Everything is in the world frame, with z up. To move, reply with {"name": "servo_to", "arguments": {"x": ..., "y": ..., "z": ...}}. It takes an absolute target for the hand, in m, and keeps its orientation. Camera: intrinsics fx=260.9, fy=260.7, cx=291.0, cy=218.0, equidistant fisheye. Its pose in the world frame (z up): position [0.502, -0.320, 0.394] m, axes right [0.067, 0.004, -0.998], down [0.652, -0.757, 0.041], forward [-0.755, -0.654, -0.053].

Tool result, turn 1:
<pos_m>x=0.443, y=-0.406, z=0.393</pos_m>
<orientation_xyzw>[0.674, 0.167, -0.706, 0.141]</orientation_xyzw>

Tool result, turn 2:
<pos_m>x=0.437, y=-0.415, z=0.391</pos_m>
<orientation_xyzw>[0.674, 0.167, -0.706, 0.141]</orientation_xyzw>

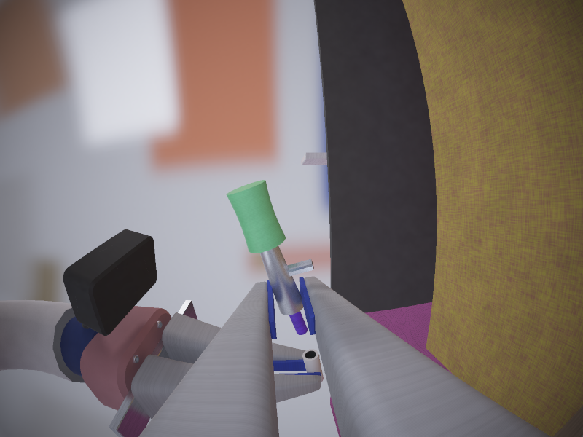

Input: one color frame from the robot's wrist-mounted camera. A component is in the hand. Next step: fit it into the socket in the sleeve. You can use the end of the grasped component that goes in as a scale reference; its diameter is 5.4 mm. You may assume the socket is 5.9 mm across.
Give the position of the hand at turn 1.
x=0.443, y=-0.406, z=0.393
